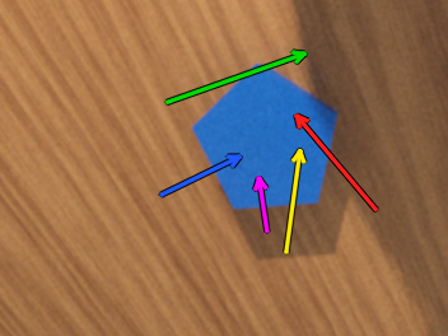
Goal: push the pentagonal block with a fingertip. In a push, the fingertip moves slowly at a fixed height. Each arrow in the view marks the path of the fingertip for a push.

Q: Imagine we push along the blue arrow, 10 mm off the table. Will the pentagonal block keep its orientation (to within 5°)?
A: Yes

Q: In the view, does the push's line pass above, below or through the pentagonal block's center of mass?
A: Through it

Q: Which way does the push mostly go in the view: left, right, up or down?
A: right

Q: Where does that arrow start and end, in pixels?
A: From [161, 194] to [239, 156]
